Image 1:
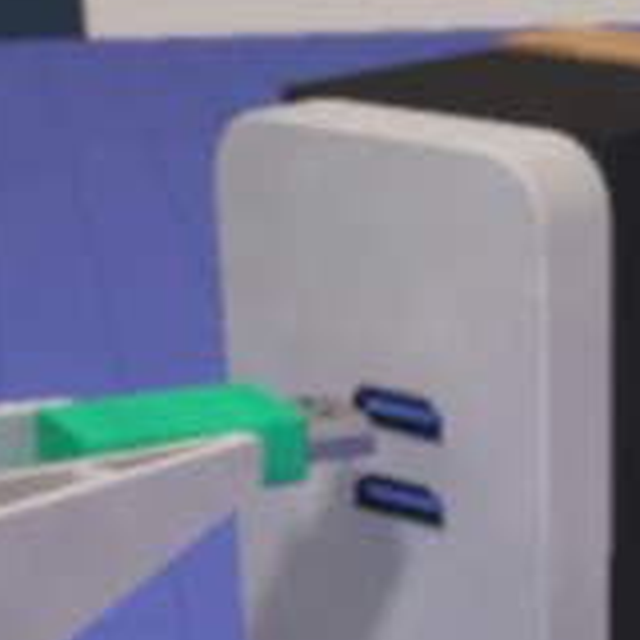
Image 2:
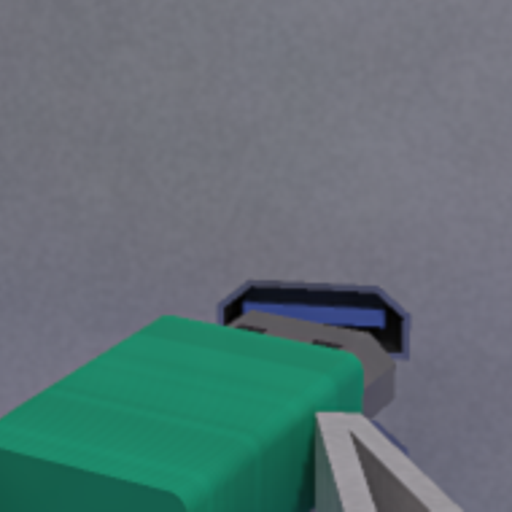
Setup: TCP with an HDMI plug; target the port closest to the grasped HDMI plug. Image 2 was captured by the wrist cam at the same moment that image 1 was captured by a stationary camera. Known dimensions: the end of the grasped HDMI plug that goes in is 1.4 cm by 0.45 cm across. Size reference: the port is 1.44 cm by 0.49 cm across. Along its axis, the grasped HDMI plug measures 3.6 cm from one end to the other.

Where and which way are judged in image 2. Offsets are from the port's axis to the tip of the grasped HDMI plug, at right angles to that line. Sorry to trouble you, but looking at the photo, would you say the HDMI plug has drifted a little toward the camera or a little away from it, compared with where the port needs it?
toward

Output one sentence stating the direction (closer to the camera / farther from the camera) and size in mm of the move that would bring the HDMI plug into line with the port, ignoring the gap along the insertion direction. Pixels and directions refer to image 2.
Move it 0.8 mm farther from the camera.

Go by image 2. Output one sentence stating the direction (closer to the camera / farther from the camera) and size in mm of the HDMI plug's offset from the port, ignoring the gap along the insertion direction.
The HDMI plug is 0.8 mm closer to the camera.

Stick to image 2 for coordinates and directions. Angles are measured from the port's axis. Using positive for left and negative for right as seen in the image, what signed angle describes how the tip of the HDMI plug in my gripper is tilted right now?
-22°

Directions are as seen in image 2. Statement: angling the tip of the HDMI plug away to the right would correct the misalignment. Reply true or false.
false

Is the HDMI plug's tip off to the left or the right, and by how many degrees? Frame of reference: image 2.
The right, 22°
